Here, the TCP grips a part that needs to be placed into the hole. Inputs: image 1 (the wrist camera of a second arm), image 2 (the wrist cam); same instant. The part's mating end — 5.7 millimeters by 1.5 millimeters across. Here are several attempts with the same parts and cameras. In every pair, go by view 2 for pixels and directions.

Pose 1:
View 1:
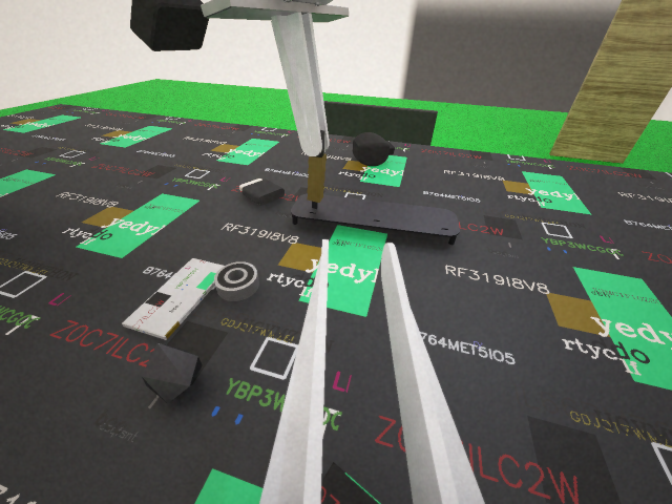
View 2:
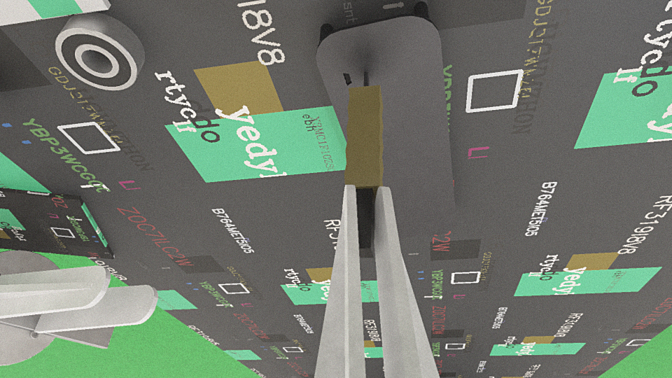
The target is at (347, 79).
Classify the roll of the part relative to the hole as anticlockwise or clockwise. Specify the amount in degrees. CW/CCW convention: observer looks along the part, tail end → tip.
Clockwise, 5°

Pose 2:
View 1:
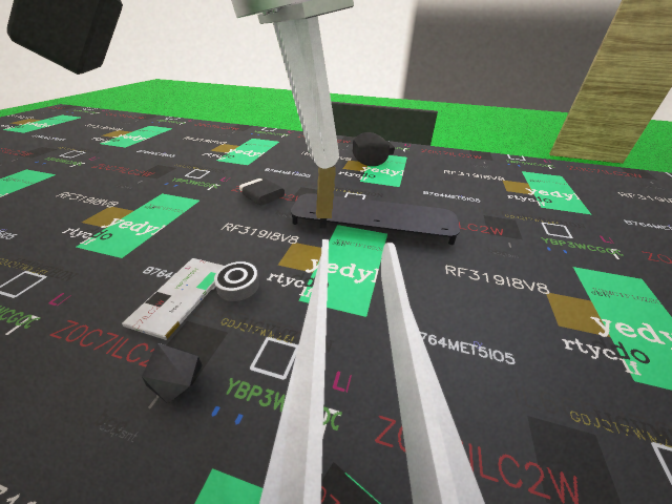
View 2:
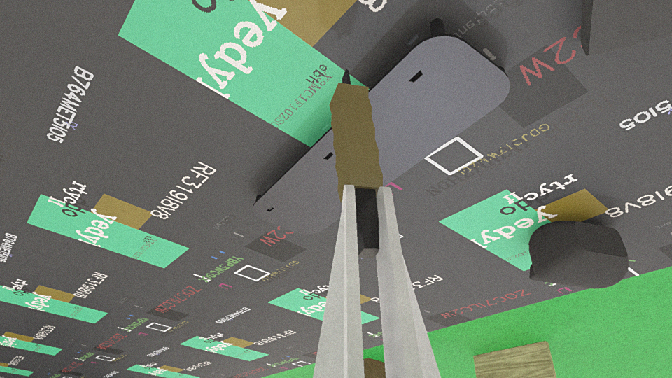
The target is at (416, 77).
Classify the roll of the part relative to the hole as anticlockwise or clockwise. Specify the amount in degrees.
Anticlockwise, 19°
